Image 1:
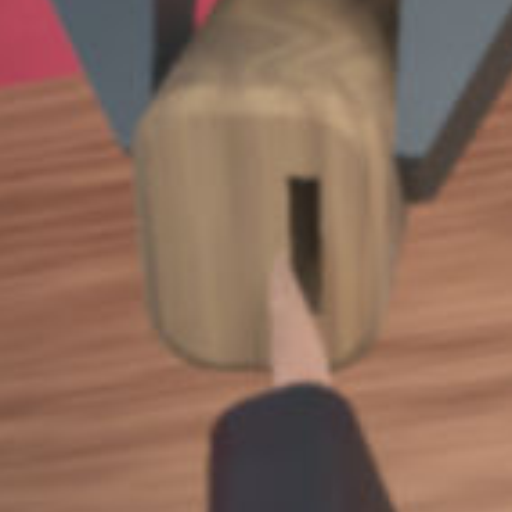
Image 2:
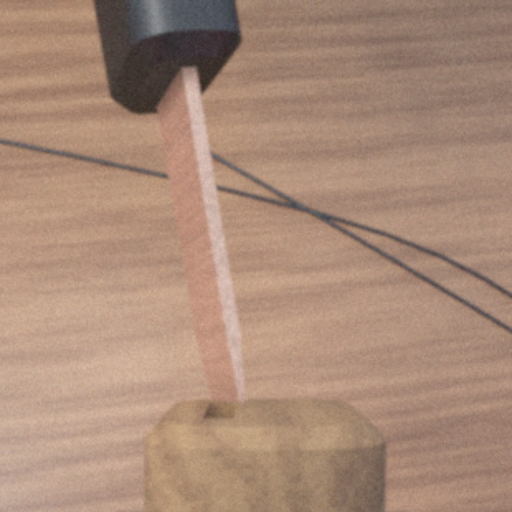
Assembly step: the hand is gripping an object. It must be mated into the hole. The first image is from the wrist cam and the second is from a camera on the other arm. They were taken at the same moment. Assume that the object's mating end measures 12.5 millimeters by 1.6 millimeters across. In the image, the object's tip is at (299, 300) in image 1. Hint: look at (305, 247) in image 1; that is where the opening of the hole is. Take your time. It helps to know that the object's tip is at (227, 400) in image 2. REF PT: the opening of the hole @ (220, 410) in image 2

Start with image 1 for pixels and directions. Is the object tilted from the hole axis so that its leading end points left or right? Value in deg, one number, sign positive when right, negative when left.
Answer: -9
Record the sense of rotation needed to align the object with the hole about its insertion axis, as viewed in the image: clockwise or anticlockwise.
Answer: clockwise
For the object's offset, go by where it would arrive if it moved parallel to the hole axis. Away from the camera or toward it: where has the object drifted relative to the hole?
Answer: Away from it
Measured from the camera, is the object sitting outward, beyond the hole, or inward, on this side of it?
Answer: Outward
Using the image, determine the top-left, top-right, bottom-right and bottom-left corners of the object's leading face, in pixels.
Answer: (275, 252), (283, 249), (322, 346), (315, 348)
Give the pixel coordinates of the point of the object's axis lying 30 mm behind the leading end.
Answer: (309, 449)
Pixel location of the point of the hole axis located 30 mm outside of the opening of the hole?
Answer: (258, 386)
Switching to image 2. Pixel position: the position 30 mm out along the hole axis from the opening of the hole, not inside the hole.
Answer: (219, 136)
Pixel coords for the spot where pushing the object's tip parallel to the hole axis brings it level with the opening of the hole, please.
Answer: (227, 405)
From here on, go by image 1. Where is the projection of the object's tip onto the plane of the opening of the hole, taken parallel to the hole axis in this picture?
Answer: (300, 297)
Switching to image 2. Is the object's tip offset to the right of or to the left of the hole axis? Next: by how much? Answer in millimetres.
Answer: Right, 0.9 mm
